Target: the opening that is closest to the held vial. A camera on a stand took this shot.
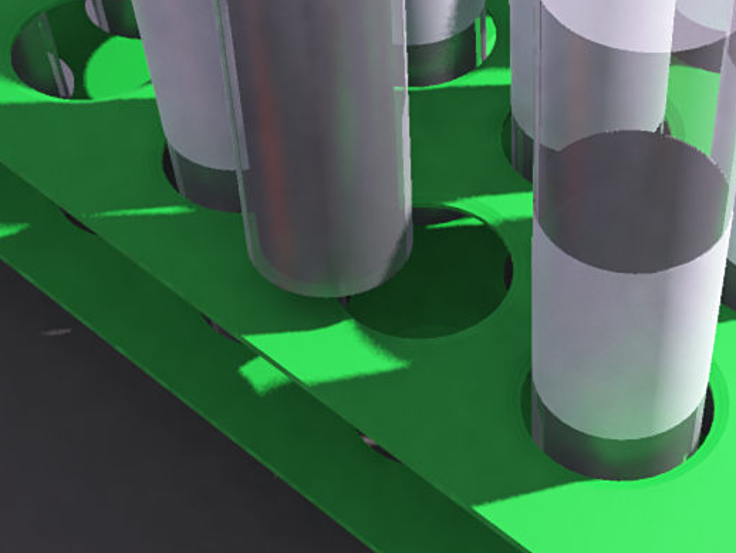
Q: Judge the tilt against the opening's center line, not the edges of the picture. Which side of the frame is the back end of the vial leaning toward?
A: Right

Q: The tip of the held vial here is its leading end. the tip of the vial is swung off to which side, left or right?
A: left

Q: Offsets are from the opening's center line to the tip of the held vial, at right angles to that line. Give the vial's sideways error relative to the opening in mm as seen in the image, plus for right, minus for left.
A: -13 mm

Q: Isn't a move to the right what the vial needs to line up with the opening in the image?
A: Yes

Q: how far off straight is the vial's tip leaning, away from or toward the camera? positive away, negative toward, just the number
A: -3.9°

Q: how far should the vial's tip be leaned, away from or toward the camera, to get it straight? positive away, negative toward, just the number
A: +3.9°
